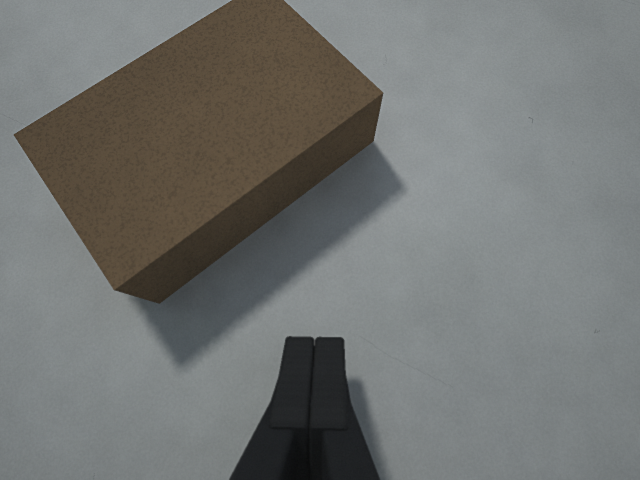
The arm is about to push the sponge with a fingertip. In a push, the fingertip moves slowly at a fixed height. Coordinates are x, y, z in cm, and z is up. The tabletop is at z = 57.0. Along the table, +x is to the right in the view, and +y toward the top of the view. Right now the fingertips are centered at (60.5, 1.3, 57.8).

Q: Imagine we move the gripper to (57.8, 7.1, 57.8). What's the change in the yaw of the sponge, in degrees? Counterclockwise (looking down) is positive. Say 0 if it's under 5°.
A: 0
